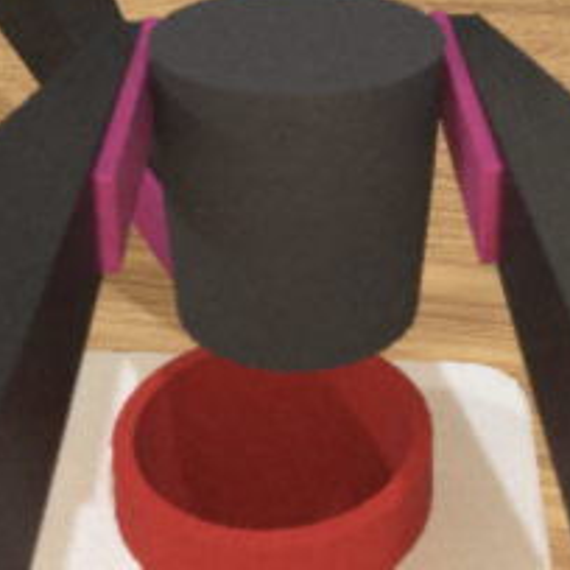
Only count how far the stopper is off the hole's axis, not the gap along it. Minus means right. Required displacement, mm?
3.3 mm

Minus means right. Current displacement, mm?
-3.3 mm

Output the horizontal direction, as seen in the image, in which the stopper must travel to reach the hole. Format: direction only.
left

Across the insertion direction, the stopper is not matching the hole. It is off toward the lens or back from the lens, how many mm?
Back from the lens, 6.5 mm.

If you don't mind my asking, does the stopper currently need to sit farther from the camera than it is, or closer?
closer

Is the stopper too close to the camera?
No.
